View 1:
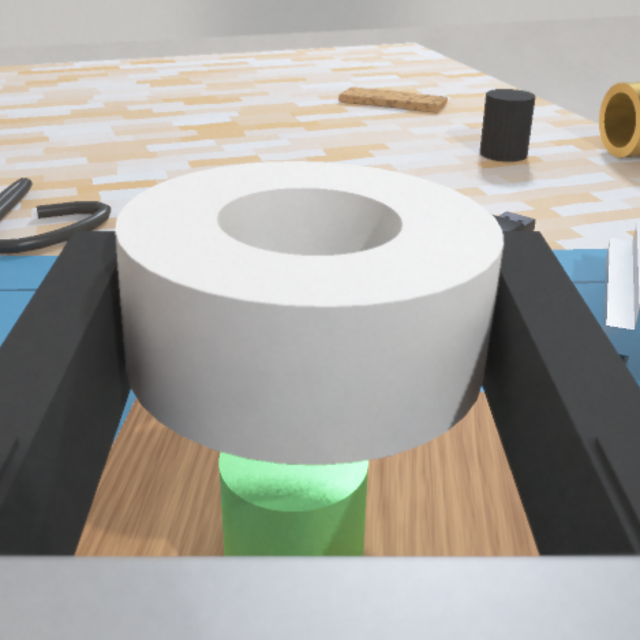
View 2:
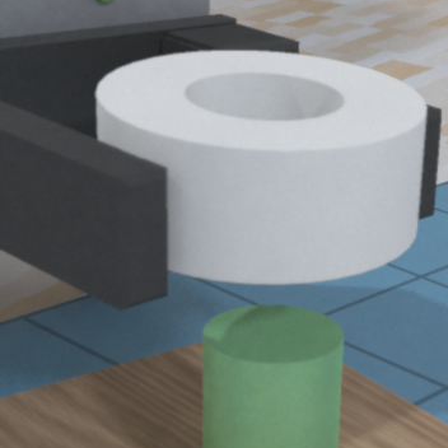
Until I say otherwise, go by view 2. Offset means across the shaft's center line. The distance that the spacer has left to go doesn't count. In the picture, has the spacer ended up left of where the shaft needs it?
Yes
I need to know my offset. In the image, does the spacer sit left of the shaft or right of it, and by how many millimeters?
Left of it, 2.4 mm
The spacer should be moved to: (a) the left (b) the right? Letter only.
b
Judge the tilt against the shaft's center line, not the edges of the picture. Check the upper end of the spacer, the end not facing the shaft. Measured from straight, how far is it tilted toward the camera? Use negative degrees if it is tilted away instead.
2.2°
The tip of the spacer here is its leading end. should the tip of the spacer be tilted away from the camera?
no
